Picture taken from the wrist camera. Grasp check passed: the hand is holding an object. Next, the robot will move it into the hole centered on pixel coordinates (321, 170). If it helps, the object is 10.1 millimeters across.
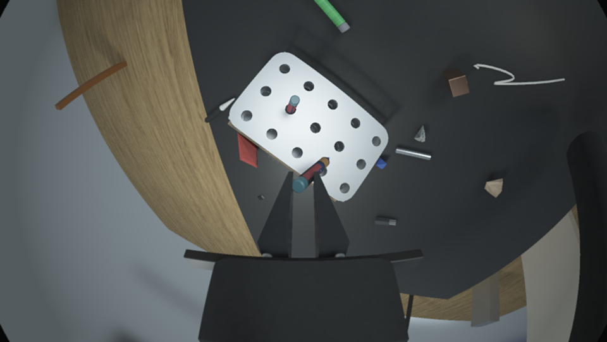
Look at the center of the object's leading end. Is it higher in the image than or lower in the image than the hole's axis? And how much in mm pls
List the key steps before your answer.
Leading end at (329, 157), hole at (321, 170)
Gap along the axis ≈ 34.7 mm
Pushed straight in, it lands at (321, 156)
Its miss has a component of 14.1 px up in the image
Scale that way ≈ 0.83 px/mm
Offset = 14.1 / 0.83 = 17.0 mm
Final answer: higher, 17.0 mm

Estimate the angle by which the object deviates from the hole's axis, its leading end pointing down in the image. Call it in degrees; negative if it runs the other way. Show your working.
Leading end at (329, 157)
50 mm back along its center line: (313, 171)
If it were straight, that would be at (345, 158)
The difference has a component of 13.2 px down in the image
At about 1.22 px/mm, that's 13.2 / 1.22 = 10.8 mm
Its back end leans asin(10.8 / 50) = 12° that way, so its leading end points up in the image
Final answer: -12

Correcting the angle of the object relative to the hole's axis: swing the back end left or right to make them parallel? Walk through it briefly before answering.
Leading end at (329, 157)
50 mm back along its center line: (313, 171)
If it were straight, that would be at (345, 158)
The difference has a component of 29.2 px left
At about 1.17 px/mm, that's 29.2 / 1.17 = 25.0 mm
Its back end leans asin(25.0 / 50) = 30° that way, so its leading end points right
Final answer: right
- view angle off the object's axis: 20°
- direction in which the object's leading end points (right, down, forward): [0.37, -0.29, 0.88]
